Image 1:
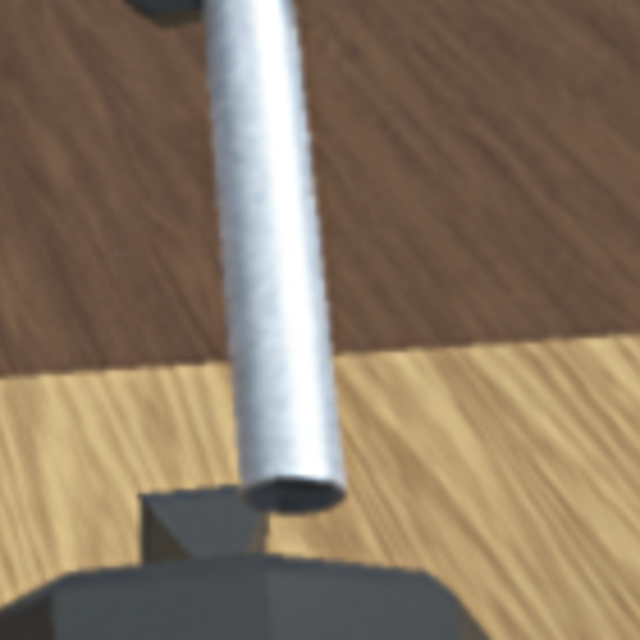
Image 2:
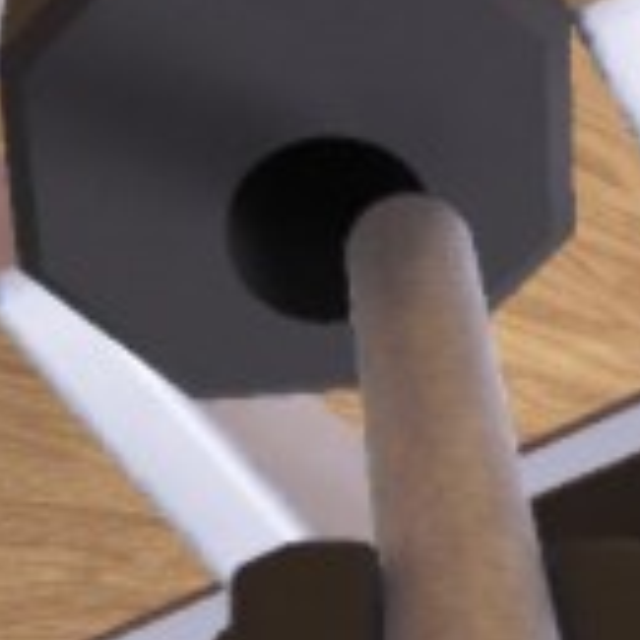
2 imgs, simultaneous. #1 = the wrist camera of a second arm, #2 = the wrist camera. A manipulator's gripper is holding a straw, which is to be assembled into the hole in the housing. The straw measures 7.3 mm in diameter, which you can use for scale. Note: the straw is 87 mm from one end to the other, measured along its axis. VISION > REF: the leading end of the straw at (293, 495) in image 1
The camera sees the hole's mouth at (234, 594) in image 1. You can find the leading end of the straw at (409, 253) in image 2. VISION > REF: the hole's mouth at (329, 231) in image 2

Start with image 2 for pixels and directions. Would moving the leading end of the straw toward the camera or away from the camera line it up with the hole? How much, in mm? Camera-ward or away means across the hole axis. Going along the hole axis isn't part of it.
1.2 mm away

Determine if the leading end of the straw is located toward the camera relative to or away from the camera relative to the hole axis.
Toward

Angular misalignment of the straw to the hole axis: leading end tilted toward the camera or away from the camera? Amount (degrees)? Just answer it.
7° away

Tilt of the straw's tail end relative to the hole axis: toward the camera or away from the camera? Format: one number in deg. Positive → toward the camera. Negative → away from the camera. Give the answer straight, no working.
7

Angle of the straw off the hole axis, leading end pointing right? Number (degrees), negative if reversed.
0

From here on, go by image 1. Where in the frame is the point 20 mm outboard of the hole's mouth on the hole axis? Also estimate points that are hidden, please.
(207, 309)

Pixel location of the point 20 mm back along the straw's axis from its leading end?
(269, 236)

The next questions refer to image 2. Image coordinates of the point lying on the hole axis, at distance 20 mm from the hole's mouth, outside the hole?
(345, 397)

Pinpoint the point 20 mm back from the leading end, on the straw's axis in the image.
(431, 388)

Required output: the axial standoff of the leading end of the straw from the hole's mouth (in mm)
6.5

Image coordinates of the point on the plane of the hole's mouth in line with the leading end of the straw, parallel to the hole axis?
(402, 204)

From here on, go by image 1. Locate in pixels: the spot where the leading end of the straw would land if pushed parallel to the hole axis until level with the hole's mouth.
(304, 593)
